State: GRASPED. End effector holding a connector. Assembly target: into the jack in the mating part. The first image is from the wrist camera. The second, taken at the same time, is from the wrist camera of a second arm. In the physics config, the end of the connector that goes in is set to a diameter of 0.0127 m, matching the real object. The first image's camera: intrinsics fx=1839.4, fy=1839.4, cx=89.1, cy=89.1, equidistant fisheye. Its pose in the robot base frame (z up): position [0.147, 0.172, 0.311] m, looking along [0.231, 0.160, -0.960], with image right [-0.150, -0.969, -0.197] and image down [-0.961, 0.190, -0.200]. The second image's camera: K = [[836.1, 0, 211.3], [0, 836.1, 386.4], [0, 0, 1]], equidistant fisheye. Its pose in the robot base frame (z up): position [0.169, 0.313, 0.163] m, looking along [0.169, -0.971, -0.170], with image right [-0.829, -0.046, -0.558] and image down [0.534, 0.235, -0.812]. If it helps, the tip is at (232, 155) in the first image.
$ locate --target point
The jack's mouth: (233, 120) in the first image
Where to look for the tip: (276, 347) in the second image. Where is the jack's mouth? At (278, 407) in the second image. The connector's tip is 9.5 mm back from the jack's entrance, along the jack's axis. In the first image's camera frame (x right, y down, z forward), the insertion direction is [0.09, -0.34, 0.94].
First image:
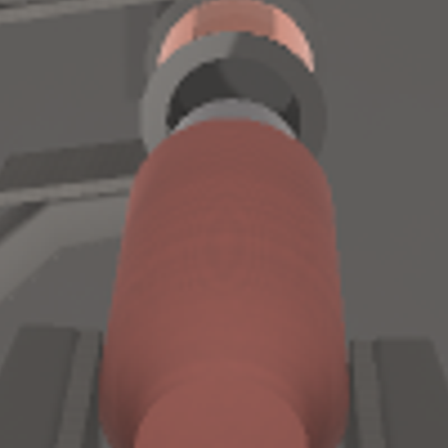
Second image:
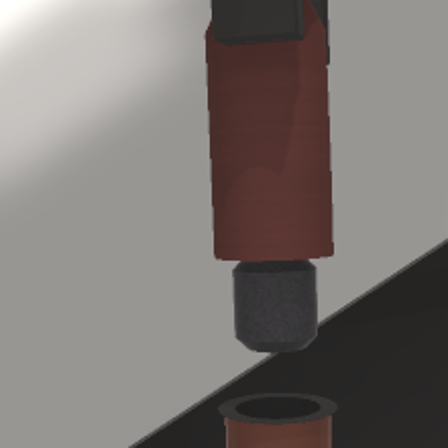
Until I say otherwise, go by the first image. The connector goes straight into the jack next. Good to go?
Yes. It's lined up and straight, so slide it straight in.
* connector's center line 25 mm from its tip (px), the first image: (228, 266)
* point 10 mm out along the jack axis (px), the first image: (231, 157)
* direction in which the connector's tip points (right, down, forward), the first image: [0.09, -0.33, 0.94]
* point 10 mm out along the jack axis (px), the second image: (276, 344)
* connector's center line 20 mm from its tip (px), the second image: (272, 216)
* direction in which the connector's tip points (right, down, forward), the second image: [0.04, 0.97, 0.23]
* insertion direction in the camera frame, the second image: [0.04, 0.97, 0.23]
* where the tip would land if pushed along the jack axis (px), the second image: (278, 407)
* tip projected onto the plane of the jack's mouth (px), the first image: (234, 120)
